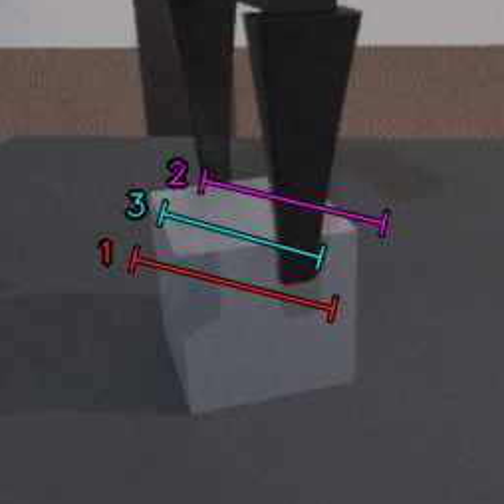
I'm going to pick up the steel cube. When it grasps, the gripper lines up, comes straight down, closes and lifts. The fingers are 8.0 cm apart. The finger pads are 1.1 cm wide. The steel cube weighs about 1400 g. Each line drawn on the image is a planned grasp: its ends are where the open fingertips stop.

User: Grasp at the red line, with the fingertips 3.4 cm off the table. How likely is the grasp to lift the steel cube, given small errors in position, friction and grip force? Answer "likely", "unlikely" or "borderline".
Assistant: unlikely
